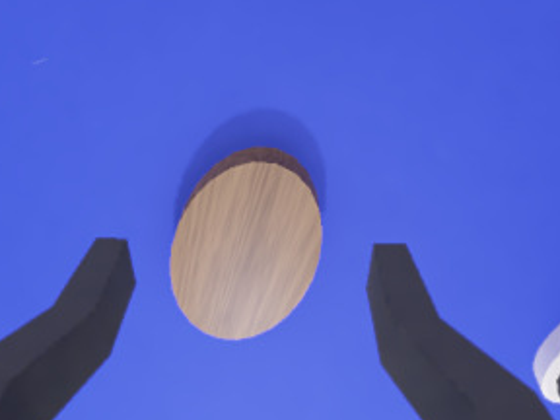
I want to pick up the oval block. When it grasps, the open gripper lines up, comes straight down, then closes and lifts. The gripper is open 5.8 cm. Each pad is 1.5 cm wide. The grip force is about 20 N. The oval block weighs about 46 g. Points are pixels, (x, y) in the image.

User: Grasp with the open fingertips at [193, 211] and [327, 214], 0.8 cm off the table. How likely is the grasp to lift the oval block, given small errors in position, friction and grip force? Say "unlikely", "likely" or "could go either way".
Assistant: unlikely
